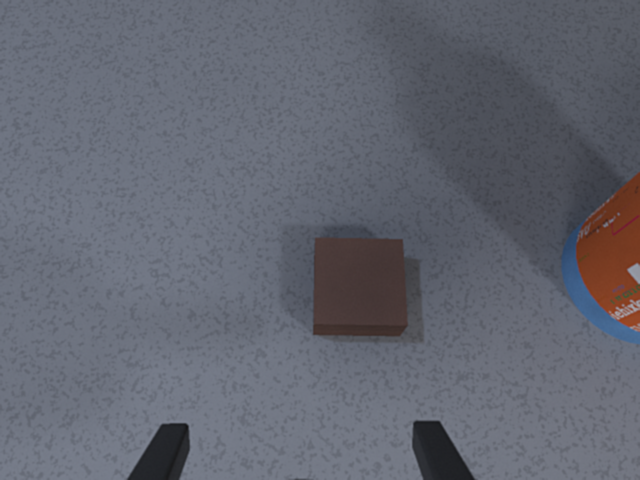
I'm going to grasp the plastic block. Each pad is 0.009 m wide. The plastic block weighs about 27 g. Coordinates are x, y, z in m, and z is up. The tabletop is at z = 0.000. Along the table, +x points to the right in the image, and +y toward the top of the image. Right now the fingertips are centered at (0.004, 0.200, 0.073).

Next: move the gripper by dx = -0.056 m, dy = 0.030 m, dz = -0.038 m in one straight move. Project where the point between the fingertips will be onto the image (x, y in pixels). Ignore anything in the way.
(152, 354)

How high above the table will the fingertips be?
0.035 m

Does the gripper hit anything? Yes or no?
No

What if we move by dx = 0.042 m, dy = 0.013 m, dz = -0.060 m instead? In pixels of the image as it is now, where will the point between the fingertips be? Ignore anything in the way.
(408, 410)

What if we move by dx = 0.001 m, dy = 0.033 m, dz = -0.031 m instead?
(306, 344)

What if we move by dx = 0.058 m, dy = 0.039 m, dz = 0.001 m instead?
(487, 302)
